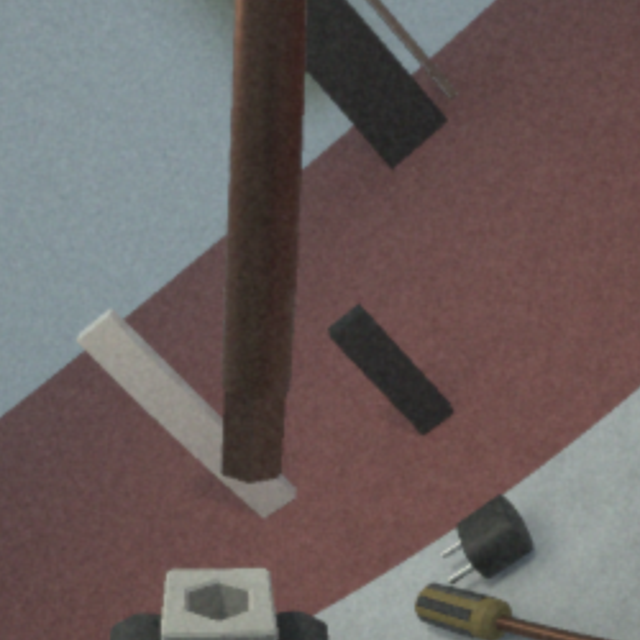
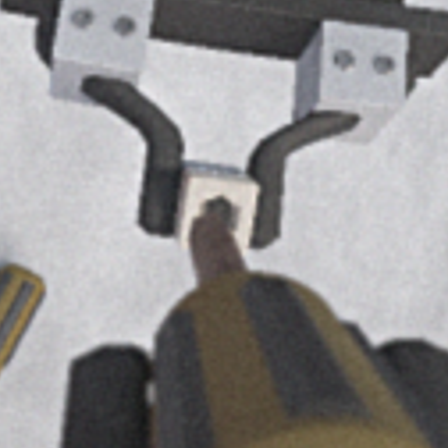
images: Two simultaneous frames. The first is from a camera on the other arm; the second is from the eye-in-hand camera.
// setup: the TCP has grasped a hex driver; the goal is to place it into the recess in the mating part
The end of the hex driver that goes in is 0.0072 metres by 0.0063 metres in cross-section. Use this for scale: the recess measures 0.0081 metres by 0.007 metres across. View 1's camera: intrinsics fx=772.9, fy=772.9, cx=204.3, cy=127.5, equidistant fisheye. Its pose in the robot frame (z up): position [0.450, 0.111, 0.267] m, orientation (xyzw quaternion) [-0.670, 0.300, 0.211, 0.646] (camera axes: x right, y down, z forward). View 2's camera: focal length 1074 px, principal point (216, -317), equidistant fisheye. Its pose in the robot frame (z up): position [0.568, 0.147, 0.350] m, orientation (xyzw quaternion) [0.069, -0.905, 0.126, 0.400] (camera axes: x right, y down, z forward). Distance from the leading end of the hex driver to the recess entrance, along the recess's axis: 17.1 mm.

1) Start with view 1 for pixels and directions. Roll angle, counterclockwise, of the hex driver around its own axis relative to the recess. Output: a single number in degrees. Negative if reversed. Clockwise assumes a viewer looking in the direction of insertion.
-4
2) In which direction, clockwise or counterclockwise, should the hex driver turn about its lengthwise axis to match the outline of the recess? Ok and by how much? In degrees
Counterclockwise, 4°
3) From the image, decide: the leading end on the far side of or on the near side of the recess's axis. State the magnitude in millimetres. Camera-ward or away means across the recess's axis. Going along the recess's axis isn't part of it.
0 mm
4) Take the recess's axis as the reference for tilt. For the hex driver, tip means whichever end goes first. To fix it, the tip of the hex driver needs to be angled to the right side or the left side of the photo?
It needs to be angled to the right side.
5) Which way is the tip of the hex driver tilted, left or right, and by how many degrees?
Left, 3 degrees
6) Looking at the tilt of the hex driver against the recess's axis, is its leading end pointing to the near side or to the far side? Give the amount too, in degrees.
0°
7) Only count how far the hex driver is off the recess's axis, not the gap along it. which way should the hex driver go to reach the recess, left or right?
left
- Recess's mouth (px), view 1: (218, 598)
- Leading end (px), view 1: (250, 471)
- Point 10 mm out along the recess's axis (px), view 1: (217, 527)
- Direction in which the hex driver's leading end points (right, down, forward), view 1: [-0.03, 1.00, 0.01]
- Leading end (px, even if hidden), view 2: (208, 232)
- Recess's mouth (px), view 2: (217, 216)
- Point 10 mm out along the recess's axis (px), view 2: (224, 226)
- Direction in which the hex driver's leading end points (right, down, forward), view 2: [-0.07, 0.31, 0.95]
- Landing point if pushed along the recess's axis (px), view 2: (197, 213)
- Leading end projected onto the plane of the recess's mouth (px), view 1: (250, 597)
